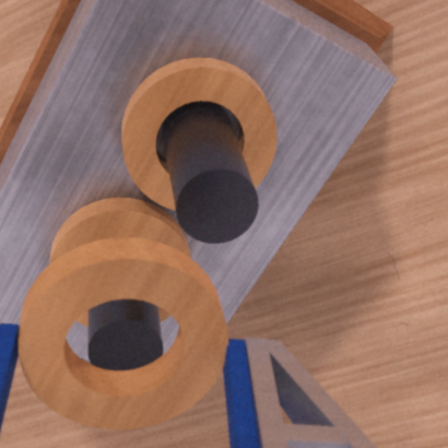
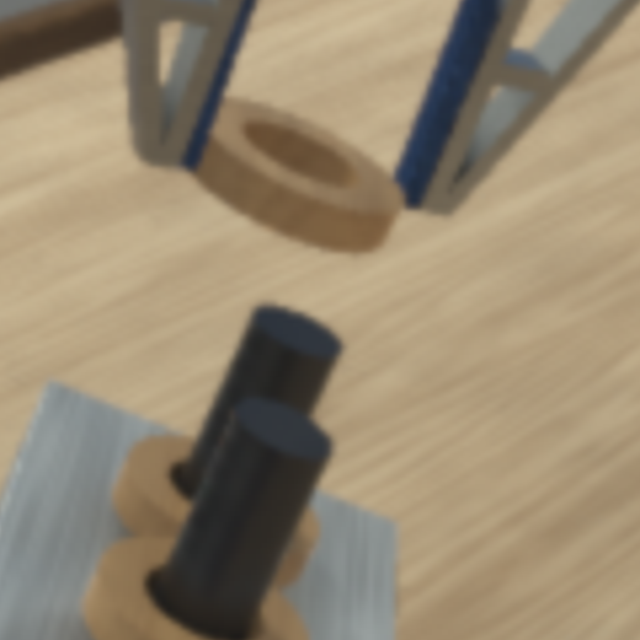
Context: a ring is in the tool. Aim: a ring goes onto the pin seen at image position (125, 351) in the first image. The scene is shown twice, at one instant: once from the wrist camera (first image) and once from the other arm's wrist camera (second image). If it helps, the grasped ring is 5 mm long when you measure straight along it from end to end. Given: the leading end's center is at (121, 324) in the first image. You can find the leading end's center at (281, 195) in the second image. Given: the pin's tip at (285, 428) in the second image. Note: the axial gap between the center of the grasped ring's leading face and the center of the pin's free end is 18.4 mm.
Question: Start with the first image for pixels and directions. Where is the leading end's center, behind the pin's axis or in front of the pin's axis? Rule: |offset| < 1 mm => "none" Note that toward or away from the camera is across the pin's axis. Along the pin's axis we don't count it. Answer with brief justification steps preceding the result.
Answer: The first image: leading end at (121, 324), pin at (125, 351)
The second image: leading end at (281, 195), pin at (285, 428)
Let g be the gap along the axis, d the offset away from the first image's camera, and s the offset to the right in the first image
s ≈ -0.3 mm
In the first image it looks -3.2 mm out along the axis: 0.59 g + 0.81 d = -3.2
In the second image it looks 22.2 mm out along the axis: 0.92 g - 0.32 d + 0.24 s = 22.2
Solving: g = 18.2 mm, d = -17.2 mm
Answer: in front
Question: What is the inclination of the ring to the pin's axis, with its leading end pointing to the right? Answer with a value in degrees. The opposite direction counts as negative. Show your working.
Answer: Leading end at (121, 324)
10 mm back along its center line: (127, 375)
If it were straight, that would be at (124, 375)
The difference has a component of 2.7 px to the right
At about 9.0 px/mm, that's 2.7 / 9.0 = 0.3 mm
Its tail end leans asin(0.3 / 10) = 2° that way, so its leading end points to the left
Answer: -2
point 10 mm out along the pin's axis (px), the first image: (128, 393)
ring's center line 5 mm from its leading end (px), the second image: (301, 155)
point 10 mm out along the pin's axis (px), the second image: (322, 346)
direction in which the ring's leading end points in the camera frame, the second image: [-0.41, 0.87, 0.28]
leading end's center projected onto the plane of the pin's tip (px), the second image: (217, 341)
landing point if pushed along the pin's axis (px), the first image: (117, 250)
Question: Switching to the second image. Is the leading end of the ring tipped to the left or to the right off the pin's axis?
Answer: left
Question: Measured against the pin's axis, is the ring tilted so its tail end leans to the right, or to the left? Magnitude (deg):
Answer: right, 2°
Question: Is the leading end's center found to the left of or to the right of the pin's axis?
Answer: left
